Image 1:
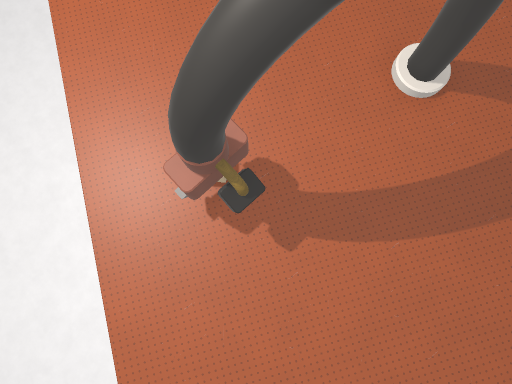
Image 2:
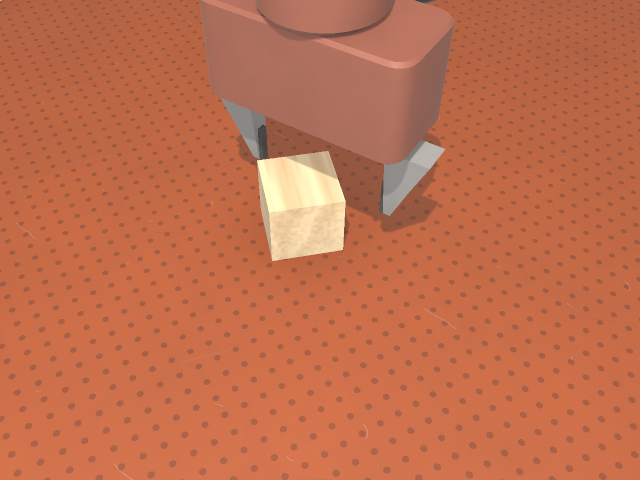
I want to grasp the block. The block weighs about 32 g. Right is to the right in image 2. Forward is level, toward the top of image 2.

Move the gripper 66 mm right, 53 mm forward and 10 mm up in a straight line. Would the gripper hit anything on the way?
No.
